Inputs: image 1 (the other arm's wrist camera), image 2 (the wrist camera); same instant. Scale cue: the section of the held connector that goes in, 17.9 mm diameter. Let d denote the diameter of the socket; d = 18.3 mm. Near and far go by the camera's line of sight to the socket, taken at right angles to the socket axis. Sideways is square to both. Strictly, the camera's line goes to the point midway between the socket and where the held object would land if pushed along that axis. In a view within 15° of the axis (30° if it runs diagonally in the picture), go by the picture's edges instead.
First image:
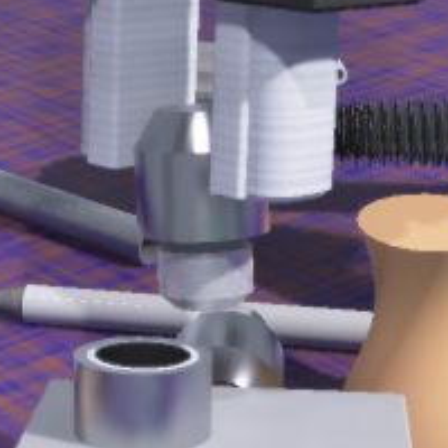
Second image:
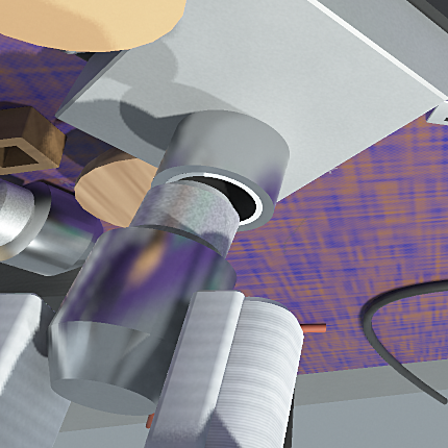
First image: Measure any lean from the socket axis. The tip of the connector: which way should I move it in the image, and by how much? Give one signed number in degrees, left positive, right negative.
3°
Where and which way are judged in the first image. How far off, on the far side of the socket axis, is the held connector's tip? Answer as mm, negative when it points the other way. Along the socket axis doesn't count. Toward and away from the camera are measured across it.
6.5
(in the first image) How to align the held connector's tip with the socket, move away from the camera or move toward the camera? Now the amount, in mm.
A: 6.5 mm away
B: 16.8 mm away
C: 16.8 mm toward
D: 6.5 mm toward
D
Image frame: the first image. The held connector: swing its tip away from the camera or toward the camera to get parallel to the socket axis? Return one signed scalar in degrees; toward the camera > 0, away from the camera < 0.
-3
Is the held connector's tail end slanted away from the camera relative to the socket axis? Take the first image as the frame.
yes
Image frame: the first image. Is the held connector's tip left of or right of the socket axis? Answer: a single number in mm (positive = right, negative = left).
11.9
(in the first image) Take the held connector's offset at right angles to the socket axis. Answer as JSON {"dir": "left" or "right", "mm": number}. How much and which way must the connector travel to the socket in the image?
{"dir": "left", "mm": 11.9}
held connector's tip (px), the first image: [206, 304]
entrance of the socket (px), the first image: [142, 354]
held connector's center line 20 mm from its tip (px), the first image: [202, 199]
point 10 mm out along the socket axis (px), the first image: [143, 302]
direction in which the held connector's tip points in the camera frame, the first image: [0.05, 0.99, 0.12]
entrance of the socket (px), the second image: [213, 200]
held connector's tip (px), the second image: [198, 198]
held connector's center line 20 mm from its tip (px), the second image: [153, 294]
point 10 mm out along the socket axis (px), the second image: [198, 241]
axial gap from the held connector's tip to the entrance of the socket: 8.3 mm
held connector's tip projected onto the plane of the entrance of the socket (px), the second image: [211, 164]
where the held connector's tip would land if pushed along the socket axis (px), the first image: [206, 346]
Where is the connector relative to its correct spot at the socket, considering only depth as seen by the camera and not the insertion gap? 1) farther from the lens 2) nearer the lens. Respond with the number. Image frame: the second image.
2
